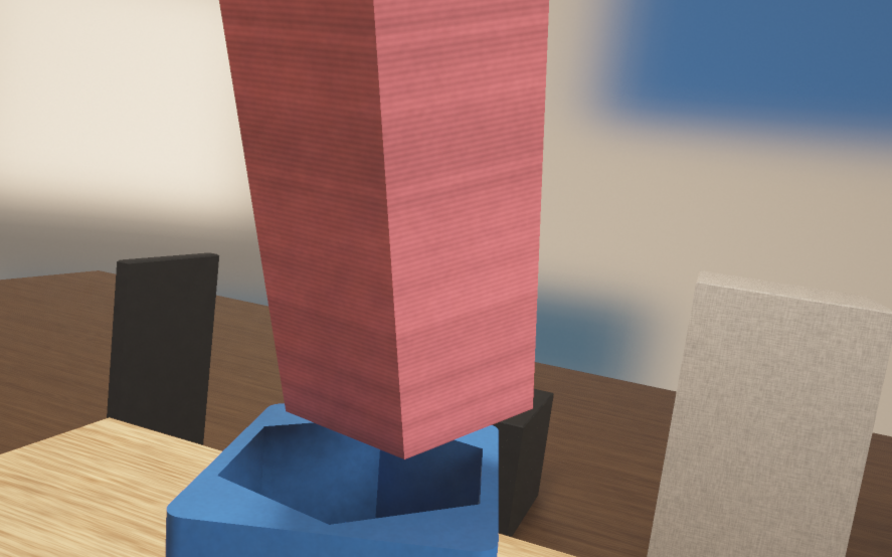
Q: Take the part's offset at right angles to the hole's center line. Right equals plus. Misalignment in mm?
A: 6.8 mm

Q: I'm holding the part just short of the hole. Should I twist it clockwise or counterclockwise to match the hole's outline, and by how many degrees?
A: Clockwise, 4.2 degrees.

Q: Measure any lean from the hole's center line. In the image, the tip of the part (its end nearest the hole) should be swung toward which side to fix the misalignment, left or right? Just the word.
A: left

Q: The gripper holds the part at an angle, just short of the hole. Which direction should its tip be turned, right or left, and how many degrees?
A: Left, 6.6 degrees

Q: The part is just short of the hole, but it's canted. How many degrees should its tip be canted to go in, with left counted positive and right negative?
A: +6.6°

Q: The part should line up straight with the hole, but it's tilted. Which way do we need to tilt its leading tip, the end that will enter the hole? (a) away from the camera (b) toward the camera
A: b
